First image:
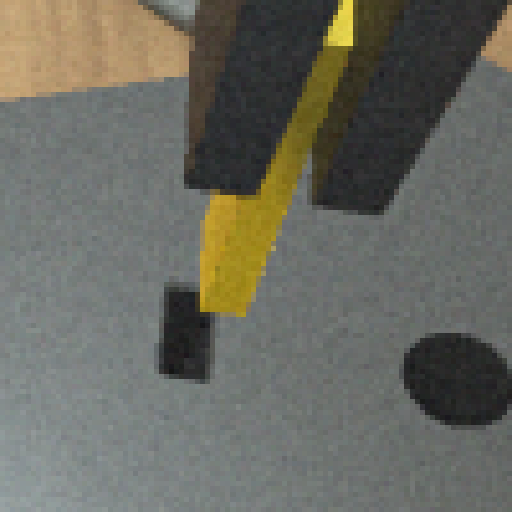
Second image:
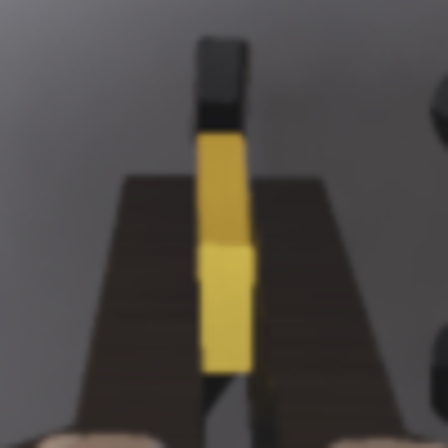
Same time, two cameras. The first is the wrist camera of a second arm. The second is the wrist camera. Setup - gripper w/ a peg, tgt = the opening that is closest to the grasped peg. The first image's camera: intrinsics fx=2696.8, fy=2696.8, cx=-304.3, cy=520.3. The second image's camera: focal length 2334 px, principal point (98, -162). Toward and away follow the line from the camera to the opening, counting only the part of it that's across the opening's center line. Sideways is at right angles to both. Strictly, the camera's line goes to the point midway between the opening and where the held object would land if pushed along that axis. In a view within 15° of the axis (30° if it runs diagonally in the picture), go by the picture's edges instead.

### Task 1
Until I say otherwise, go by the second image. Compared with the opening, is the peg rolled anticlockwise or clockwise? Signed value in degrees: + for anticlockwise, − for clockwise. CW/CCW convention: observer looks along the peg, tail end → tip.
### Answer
3
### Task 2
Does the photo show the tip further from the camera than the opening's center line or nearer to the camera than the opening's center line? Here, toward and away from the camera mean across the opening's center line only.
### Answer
Further
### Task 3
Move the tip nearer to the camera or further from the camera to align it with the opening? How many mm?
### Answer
4.0 mm nearer
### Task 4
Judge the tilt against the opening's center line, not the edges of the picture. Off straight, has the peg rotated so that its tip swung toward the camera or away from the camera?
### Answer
Away from the camera
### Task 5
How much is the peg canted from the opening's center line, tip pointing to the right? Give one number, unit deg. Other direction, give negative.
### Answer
0
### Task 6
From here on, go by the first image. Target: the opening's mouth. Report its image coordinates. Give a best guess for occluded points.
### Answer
(187, 330)
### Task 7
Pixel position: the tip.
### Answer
(223, 270)
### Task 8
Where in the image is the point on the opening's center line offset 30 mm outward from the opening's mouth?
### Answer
(276, 110)
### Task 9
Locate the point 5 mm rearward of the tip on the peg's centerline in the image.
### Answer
(238, 231)
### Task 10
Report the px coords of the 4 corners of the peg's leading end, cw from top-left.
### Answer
(201, 223), (247, 229), (245, 317), (199, 311)
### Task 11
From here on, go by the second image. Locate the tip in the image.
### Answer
(219, 188)
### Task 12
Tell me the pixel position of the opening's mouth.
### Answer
(220, 93)
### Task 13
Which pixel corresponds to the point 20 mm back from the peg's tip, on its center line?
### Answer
(222, 260)
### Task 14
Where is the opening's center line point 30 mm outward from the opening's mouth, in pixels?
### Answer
(227, 199)
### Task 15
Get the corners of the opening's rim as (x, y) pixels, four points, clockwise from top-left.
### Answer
(201, 41), (246, 44), (240, 145), (195, 143)
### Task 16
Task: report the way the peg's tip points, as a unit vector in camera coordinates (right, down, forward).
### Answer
[0.04, -0.11, 0.99]
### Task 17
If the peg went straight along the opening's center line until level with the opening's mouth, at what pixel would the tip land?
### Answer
(216, 137)
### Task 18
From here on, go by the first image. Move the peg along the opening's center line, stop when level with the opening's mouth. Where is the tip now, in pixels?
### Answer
(182, 369)
